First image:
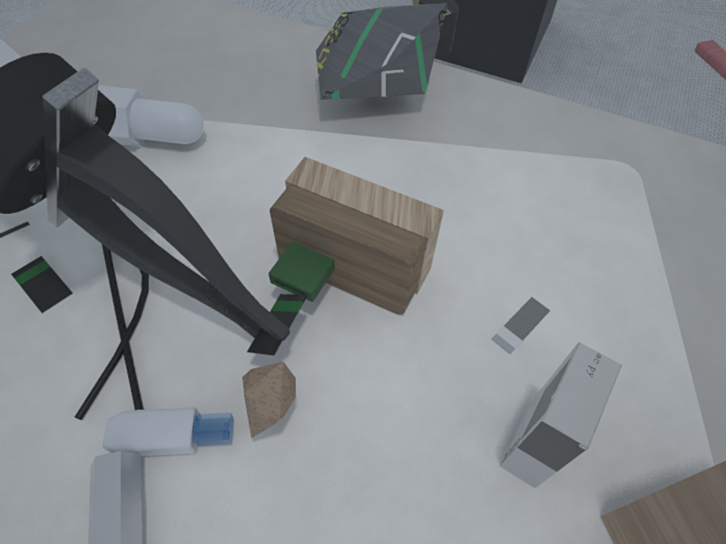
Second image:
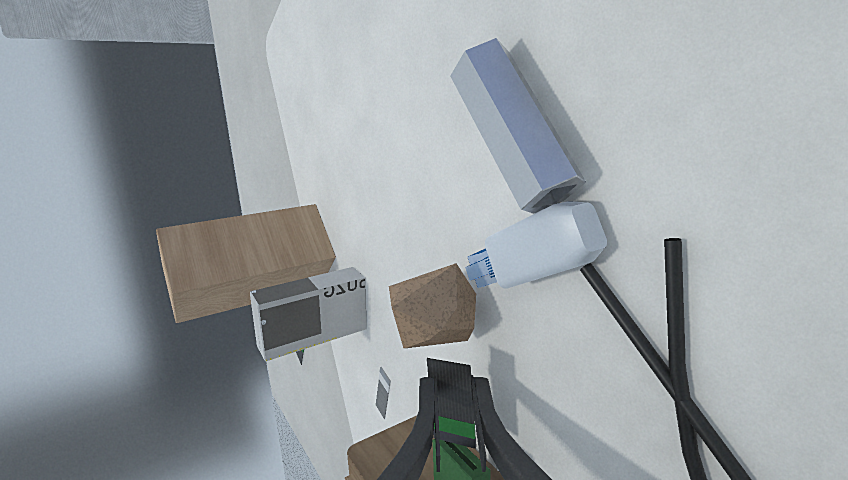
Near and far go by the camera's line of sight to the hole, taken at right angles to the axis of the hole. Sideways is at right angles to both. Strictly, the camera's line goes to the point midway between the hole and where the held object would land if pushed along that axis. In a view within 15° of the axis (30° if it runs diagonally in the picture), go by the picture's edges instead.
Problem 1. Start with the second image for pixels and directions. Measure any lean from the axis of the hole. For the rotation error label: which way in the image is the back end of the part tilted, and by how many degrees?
Left, 3.1°
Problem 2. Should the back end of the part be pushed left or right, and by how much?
Right, 3.1°
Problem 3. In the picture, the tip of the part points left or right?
right
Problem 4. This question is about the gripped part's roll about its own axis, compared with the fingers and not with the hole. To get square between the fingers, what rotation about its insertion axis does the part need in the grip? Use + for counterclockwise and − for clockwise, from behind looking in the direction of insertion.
27.2°
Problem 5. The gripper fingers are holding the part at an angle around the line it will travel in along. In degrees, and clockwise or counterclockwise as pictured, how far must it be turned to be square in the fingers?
27.2 degrees, counterclockwise
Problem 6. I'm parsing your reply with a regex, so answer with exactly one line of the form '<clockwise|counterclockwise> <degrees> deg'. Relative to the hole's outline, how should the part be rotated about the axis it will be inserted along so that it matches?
clockwise 30.0 deg
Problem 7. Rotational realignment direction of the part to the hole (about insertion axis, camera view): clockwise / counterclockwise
clockwise
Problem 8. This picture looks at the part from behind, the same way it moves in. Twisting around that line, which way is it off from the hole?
Counterclockwise.
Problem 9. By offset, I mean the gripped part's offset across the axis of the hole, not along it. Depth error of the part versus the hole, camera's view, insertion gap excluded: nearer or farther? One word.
farther
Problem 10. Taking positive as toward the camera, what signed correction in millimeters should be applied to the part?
+2.7 mm
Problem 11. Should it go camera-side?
Yes.
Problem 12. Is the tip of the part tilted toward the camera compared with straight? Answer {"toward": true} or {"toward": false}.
{"toward": true}
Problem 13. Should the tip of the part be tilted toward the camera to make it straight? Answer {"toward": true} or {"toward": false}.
{"toward": false}
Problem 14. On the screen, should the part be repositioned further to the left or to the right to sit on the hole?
It should be repositioned further to the right.
